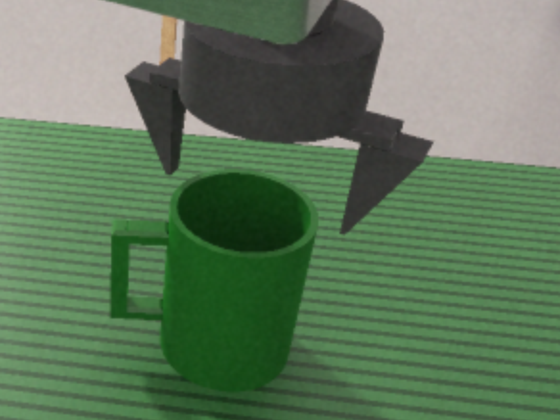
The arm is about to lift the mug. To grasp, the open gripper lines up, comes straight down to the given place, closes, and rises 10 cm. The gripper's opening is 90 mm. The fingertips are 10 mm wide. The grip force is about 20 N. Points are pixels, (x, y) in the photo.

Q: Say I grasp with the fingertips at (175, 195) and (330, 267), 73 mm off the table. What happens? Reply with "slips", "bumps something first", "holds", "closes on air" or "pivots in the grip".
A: holds
